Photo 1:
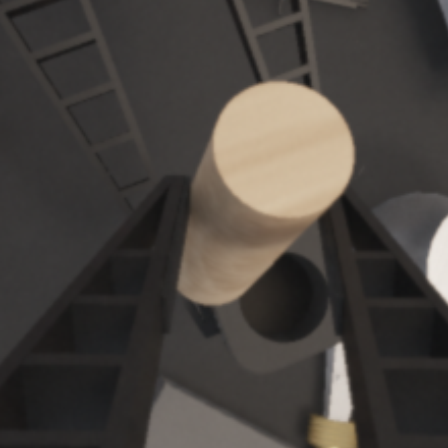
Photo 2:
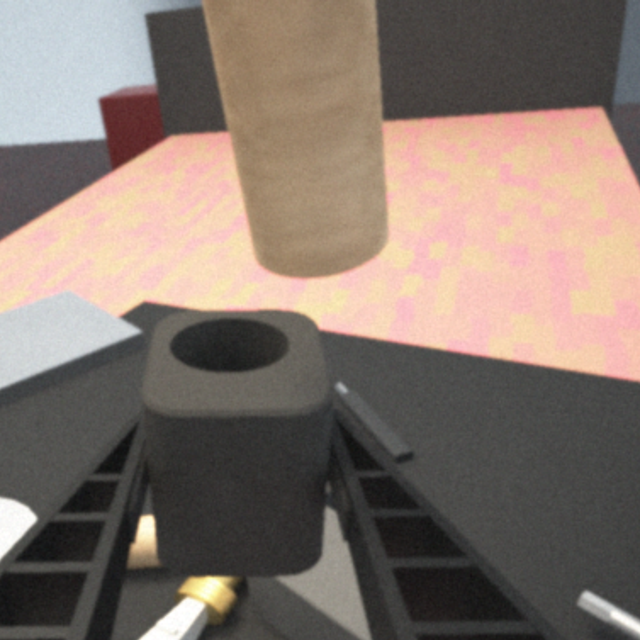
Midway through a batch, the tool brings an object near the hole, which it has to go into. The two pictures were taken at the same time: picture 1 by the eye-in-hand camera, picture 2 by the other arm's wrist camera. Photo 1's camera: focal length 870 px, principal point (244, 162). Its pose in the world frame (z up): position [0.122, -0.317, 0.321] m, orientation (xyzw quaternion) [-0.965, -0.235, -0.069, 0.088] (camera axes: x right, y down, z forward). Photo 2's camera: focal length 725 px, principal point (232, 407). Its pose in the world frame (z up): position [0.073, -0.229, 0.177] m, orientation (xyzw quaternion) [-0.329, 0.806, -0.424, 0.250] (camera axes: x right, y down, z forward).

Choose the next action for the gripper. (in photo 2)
Swing the object's back end 10 deg to the right and 10 deg away from the viewer, pivoting on its tip. Shift the object 13.9 mm to the left and 14.1 mm away from the viewer. Then push it straight in.
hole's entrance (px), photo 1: (284, 297)
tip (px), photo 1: (211, 258)
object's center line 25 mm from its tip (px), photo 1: (231, 228)
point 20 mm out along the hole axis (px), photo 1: (295, 301)
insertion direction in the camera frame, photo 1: [-0.07, 0.11, 0.99]
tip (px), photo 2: (320, 241)
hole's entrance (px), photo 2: (229, 343)
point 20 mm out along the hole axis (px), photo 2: (227, 232)
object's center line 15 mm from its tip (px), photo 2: (306, 137)
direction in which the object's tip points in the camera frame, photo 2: [0.20, 0.74, 0.65]
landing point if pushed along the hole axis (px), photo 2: (313, 385)
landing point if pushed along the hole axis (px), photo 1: (208, 258)
